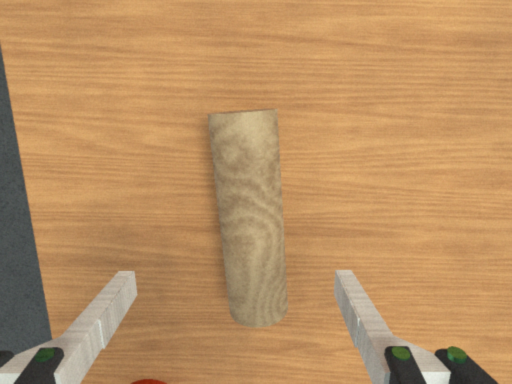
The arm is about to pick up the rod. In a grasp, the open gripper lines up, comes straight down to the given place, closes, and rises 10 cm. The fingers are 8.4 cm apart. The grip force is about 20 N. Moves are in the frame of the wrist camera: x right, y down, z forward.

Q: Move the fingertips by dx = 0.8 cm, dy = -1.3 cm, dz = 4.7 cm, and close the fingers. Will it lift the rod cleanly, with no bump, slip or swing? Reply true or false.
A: false
